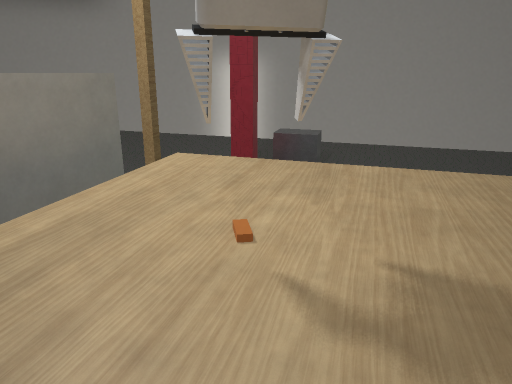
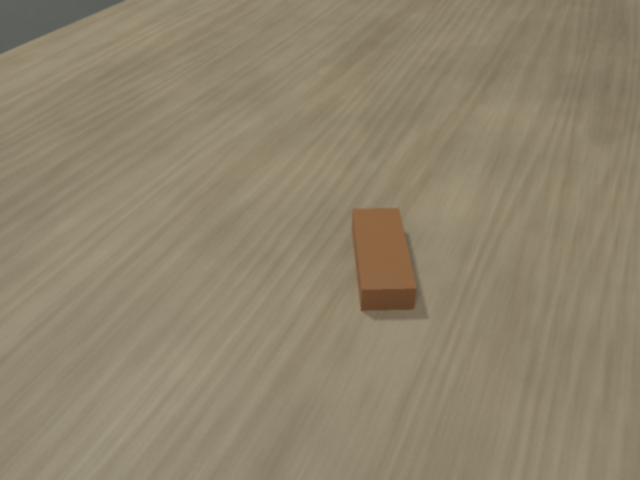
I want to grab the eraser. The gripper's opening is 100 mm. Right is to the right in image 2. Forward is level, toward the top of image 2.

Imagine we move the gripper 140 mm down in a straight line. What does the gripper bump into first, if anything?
Nothing
